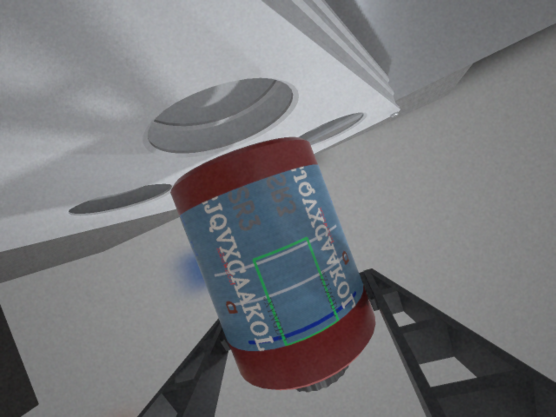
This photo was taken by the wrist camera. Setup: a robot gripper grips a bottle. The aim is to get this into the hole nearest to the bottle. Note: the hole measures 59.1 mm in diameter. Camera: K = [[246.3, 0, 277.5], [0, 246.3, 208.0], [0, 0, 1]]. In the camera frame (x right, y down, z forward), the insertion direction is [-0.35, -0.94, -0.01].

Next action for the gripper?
It's lined up and straight, so push it straight in.
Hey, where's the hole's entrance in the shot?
(226, 126)
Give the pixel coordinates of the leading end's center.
(241, 166)
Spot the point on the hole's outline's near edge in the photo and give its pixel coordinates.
(212, 90)
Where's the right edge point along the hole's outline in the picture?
(293, 103)
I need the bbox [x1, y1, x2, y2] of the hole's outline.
[149, 82, 293, 156]
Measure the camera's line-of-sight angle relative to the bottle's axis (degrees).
79°
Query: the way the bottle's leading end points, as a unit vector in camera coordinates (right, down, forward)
[-0.36, -0.93, -0.01]
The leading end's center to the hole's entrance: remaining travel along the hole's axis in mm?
17.4 mm
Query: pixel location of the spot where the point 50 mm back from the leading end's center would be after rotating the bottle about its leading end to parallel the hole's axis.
(284, 280)
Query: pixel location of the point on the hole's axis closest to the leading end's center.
(241, 166)
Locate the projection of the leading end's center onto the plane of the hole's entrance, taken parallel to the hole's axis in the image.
(226, 126)
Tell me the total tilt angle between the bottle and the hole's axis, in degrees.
0°
